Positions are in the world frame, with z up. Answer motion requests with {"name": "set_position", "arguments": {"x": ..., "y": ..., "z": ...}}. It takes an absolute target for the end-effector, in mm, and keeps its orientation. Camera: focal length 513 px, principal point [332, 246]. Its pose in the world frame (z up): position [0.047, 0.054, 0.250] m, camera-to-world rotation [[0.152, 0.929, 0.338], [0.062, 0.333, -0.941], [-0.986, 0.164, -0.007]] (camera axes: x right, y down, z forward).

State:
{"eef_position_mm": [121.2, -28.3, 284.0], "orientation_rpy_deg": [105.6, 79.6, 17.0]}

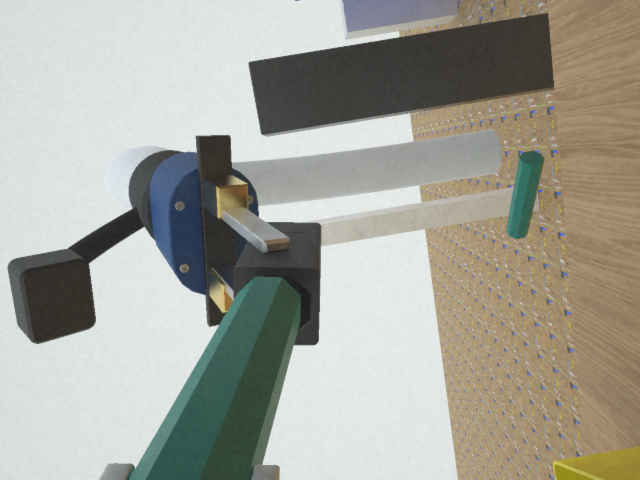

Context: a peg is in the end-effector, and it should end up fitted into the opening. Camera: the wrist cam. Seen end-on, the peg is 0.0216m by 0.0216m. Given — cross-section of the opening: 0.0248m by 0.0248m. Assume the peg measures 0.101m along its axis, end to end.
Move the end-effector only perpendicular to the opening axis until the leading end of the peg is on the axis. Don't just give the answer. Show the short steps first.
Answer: Now at [121.2, -28.3, 284.0]
Move by [6.3, 0.2, -0.2]
x: 121.2 + 6.3 = 127.5
y: -28.3 + 0.2 = -28.1
z: 284.0 - 0.2 = 283.8
So: {"name": "set_position", "arguments": {"x": 127.5, "y": -28.1, "z": 283.8}}
